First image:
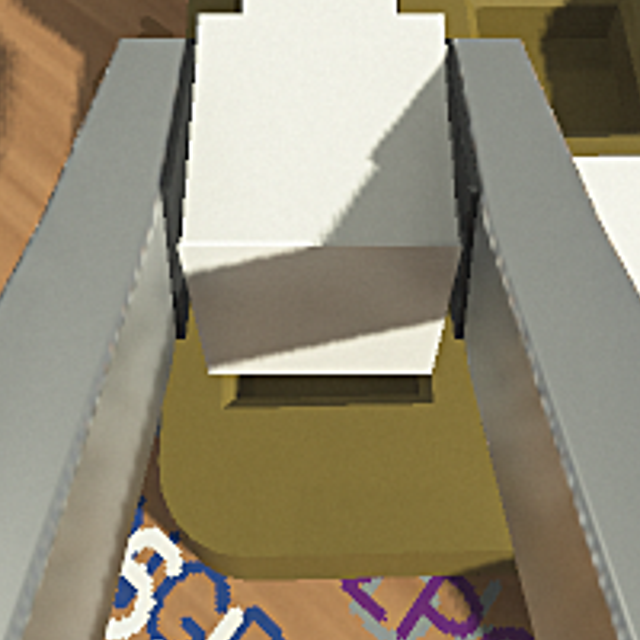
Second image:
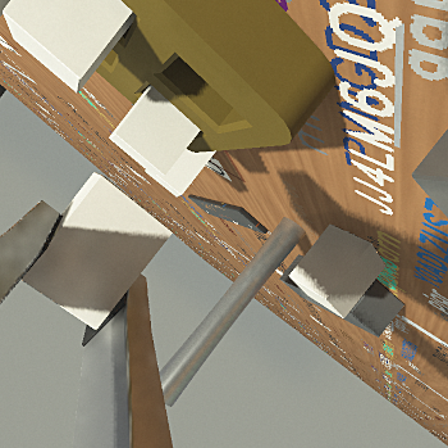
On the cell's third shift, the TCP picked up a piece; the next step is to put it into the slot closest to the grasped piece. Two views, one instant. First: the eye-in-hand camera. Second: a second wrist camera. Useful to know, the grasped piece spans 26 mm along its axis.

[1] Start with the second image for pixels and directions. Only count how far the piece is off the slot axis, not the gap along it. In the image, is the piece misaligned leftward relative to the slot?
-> No
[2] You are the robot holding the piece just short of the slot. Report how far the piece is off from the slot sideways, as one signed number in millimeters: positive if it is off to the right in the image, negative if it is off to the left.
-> +2.0 mm
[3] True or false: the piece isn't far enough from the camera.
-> True
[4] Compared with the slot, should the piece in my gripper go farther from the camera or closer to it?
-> It should go farther from the camera.
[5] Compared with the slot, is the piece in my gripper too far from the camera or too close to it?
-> It's too close to the camera.
